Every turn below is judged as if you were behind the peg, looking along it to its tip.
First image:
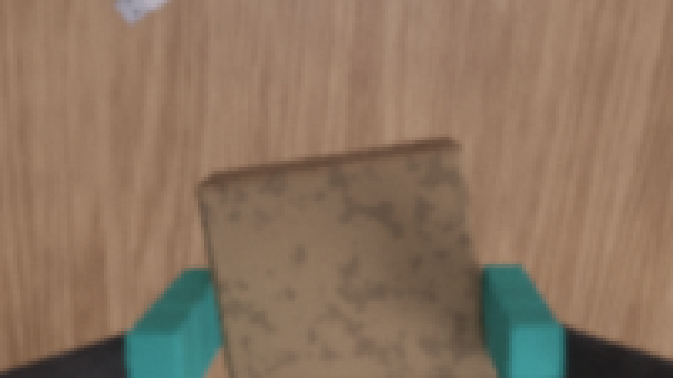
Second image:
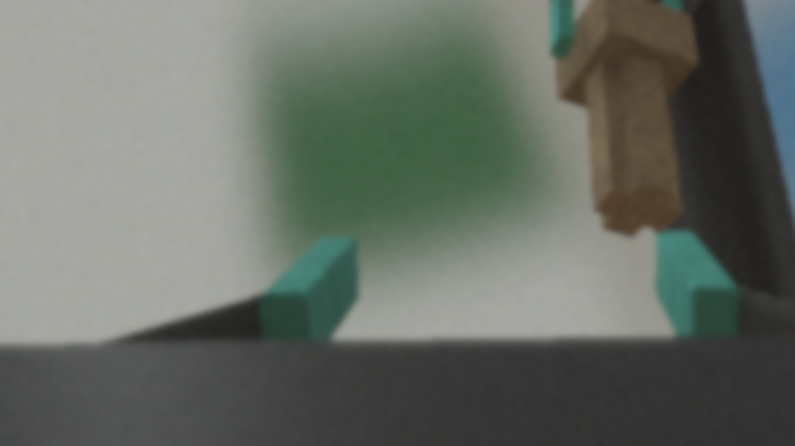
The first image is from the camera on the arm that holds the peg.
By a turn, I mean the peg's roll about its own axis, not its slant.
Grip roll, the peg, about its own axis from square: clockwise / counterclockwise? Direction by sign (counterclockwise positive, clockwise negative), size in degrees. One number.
7.5
